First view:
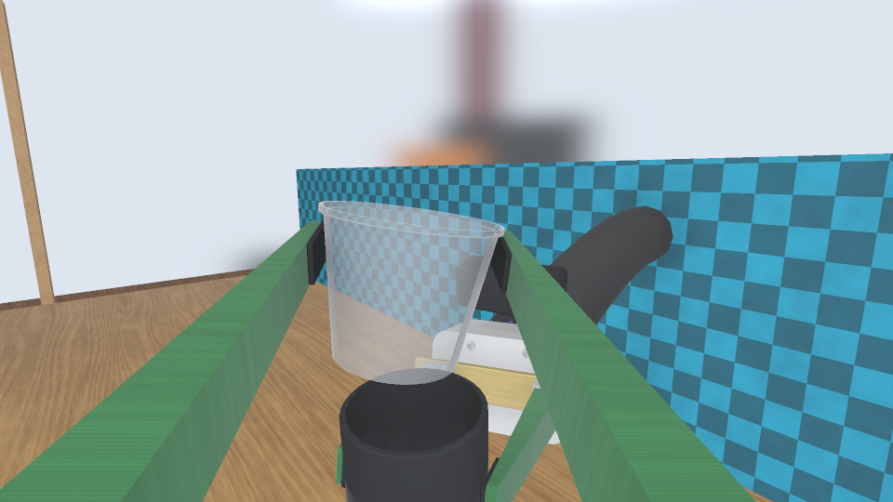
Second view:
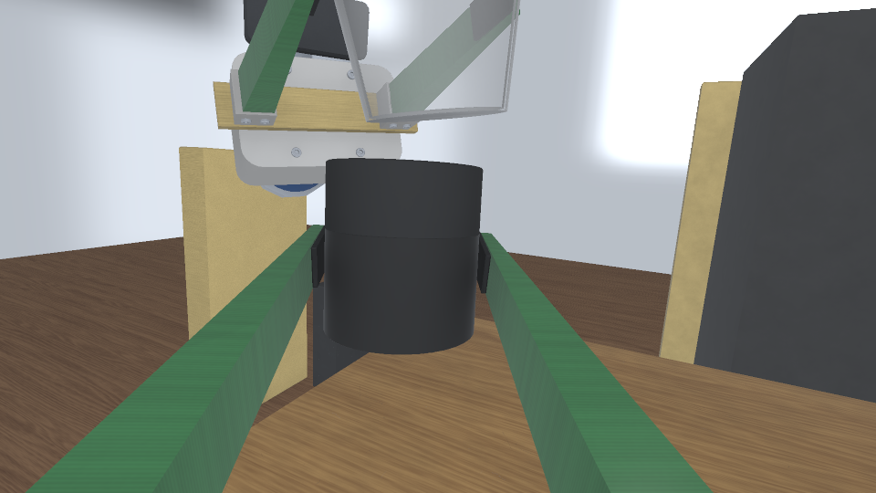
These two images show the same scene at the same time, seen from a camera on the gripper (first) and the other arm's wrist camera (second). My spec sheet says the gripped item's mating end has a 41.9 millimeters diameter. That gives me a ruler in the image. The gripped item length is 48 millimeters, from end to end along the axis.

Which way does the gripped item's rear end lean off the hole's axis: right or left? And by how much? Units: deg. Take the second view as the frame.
Left, 7°
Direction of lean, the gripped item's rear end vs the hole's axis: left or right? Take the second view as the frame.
Left
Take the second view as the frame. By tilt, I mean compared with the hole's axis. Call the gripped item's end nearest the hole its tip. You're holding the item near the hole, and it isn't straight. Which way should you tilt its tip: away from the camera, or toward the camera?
toward
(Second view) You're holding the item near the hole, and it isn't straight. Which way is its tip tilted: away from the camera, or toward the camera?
away
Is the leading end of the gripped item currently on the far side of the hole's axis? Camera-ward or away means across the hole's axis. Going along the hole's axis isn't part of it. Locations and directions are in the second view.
No
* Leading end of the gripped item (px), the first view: (395, 354)
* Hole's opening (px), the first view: (414, 404)
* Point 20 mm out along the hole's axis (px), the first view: (412, 348)
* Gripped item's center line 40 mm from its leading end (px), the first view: (410, 238)
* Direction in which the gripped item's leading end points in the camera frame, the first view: [-0.14, 0.98, 0.15]
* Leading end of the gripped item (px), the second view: (436, 116)
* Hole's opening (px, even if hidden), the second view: (405, 165)
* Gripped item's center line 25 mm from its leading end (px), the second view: (430, 25)
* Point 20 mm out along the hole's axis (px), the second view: (408, 99)
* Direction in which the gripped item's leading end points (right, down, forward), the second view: [0.07, 0.97, 0.25]
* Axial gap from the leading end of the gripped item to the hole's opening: 14.4 mm
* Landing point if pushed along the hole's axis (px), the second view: (434, 165)
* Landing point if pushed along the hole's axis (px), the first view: (397, 392)
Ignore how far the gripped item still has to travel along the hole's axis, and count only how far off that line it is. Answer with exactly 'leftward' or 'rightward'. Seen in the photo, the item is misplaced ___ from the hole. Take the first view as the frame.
leftward
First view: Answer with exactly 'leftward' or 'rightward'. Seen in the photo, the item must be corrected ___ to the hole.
rightward
